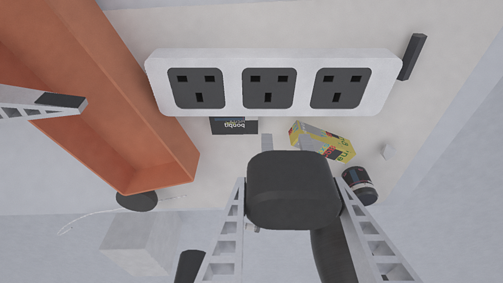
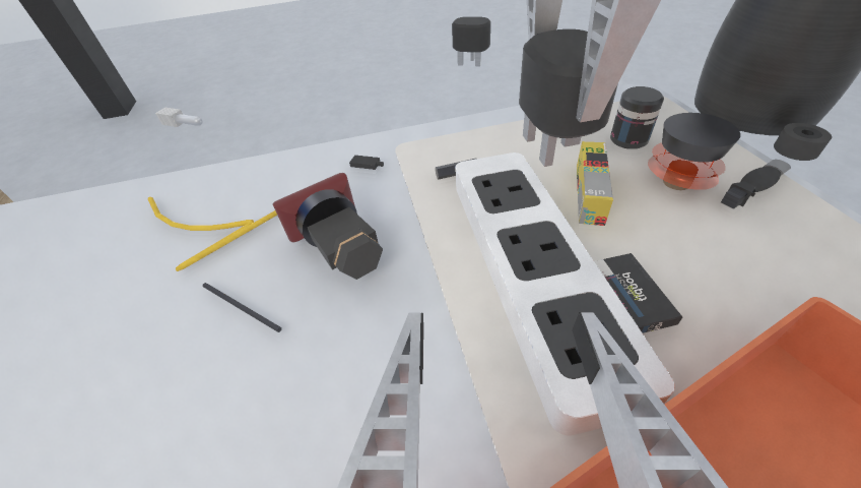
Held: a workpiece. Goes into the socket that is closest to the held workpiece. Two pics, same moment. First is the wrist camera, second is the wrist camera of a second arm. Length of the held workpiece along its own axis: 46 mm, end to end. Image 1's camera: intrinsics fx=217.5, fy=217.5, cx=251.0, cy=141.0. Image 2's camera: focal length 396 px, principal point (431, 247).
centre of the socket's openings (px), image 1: (268, 89)
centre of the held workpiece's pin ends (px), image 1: (283, 147)
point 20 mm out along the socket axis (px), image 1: (270, 103)
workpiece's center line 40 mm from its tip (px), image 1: (291, 203)
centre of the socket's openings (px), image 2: (536, 248)
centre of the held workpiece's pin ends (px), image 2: (555, 147)
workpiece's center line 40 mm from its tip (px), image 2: (569, 63)
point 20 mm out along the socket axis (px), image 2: (540, 223)
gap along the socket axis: 64.3 mm
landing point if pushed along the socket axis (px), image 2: (539, 240)
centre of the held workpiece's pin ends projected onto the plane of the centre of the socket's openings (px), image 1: (275, 94)

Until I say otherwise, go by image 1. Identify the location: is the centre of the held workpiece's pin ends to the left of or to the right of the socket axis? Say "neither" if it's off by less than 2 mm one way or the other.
right

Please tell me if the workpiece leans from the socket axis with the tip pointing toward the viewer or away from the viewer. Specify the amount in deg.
away, 1°

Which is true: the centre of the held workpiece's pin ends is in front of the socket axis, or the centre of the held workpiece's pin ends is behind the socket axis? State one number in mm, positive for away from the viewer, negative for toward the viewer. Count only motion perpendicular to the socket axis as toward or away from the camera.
4.9

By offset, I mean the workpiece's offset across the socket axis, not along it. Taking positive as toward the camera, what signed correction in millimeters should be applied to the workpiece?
+4.9 mm

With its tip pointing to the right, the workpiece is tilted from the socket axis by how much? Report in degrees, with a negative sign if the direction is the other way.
1

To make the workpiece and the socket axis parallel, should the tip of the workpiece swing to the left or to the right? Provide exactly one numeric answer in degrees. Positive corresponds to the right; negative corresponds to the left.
-1

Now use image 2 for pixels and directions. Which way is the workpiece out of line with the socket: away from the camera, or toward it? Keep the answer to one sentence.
It is out of line away from the camera.

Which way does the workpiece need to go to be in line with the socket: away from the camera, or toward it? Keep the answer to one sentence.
It needs to go toward the camera.
